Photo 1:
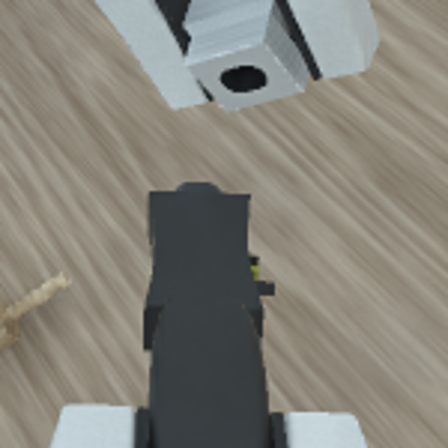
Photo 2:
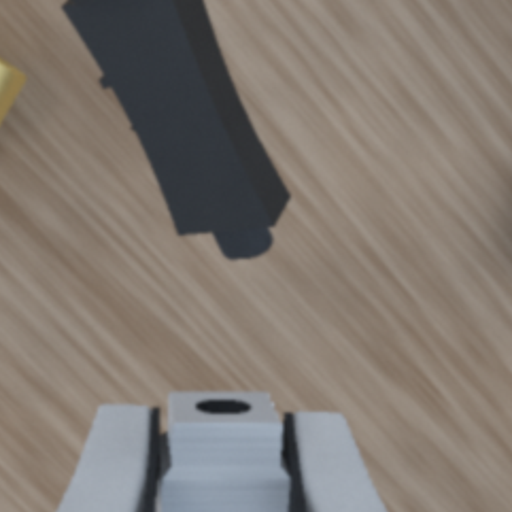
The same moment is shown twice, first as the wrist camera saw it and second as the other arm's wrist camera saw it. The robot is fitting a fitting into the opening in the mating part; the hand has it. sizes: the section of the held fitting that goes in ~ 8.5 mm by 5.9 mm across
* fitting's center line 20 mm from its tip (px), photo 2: [196, 135]
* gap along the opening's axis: 25.7 mm
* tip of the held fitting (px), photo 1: [197, 197]
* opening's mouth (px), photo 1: [243, 79]

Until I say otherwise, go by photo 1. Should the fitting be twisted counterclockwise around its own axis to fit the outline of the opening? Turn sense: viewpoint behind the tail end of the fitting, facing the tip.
yes

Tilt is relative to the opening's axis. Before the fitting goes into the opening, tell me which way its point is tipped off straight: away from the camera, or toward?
Away

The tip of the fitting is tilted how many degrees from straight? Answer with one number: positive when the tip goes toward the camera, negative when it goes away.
-31°

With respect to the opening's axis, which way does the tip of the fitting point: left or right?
left

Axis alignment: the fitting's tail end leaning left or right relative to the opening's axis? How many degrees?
7° right
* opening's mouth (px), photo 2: [223, 406]

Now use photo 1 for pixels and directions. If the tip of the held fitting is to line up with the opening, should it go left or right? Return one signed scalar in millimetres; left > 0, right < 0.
-2.4
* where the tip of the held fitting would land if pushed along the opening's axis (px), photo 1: [228, 81]
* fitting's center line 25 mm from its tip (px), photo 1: [200, 268]
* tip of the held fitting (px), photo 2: [248, 247]
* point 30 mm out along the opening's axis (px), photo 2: [230, 218]
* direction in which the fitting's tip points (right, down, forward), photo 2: [0.38, 0.75, 0.55]
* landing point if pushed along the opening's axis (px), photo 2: [241, 407]
